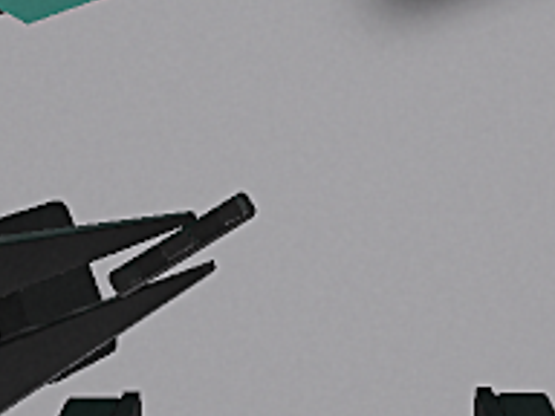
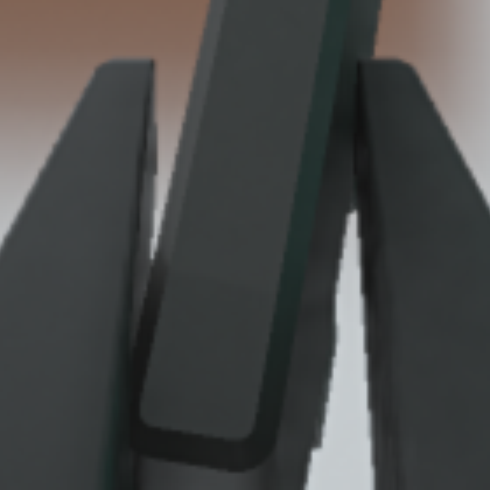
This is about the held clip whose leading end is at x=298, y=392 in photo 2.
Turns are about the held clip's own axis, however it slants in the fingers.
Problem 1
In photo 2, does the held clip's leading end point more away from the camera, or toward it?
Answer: Away

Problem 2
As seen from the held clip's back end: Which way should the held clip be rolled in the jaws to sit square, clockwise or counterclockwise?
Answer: Counterclockwise

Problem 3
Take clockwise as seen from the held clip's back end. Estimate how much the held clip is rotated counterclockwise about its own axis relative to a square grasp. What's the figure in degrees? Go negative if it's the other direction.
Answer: -10

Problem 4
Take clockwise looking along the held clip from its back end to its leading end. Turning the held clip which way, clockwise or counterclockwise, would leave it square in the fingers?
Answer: Counterclockwise

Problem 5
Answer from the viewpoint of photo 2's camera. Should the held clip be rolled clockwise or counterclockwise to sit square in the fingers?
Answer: Counterclockwise
